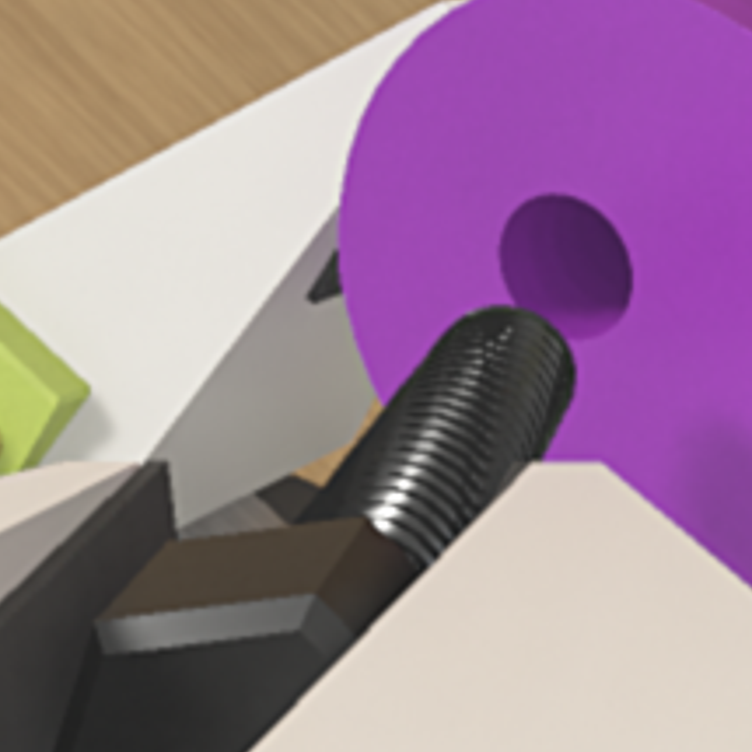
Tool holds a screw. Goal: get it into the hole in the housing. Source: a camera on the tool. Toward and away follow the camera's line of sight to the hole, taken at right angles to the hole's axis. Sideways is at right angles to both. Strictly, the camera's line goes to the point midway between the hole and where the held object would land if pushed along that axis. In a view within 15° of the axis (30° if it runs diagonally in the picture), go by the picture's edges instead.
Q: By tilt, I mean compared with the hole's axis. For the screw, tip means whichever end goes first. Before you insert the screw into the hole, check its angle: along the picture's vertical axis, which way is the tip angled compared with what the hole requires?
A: Up
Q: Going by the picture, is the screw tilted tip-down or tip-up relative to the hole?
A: tip-up
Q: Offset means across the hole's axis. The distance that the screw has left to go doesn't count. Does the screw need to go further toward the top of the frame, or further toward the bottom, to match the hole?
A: Further toward the top
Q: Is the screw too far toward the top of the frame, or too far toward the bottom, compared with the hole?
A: Too far toward the bottom
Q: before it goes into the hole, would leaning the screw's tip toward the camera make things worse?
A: no
